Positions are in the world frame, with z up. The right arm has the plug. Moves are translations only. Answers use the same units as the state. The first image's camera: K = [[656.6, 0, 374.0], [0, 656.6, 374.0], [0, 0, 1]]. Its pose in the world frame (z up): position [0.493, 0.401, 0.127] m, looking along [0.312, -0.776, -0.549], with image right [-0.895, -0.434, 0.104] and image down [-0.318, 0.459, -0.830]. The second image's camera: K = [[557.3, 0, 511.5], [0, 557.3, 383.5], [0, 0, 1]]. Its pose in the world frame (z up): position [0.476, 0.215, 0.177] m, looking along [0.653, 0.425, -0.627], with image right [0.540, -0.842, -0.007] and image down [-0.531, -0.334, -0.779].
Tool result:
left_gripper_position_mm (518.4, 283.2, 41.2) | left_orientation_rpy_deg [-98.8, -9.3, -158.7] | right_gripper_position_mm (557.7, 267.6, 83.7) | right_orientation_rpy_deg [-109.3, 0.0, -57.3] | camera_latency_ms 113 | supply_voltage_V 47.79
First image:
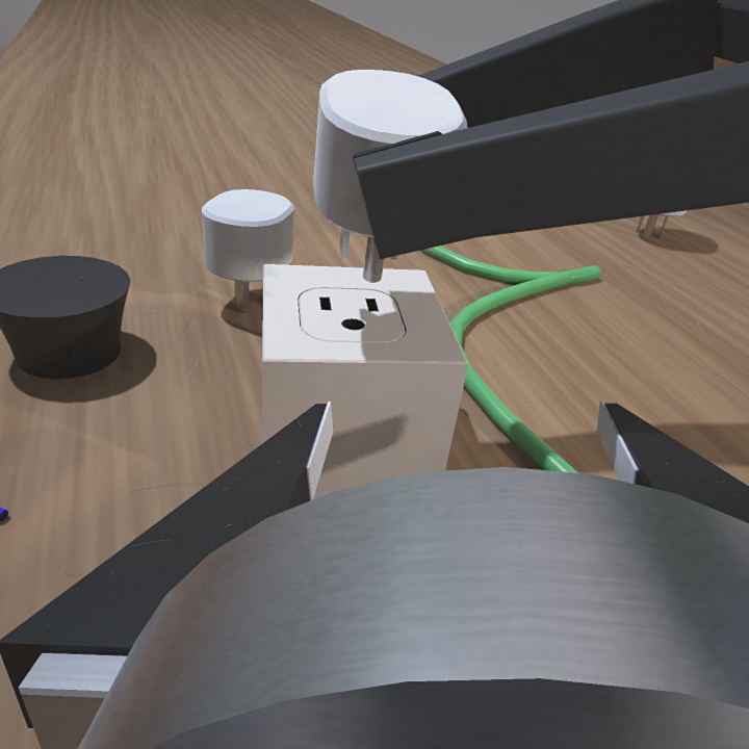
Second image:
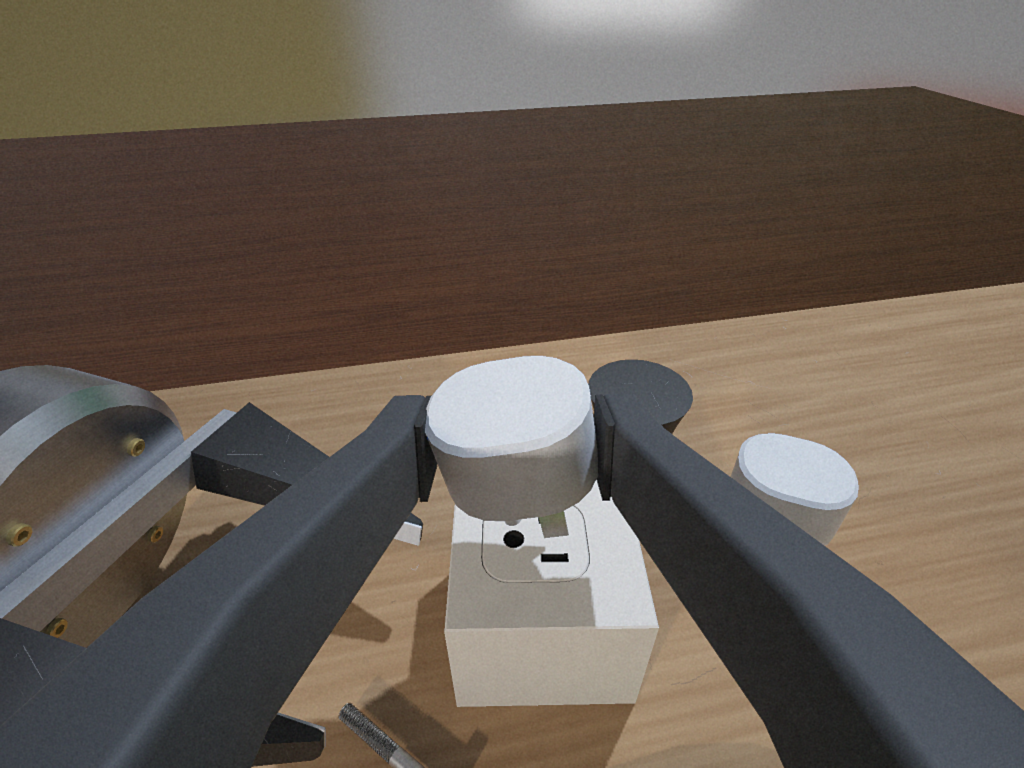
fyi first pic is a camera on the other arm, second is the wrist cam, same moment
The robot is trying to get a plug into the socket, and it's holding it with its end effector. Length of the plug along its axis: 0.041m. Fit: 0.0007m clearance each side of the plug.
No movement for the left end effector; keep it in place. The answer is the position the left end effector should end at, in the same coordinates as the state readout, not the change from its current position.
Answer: (518.4, 283.2, 41.2)
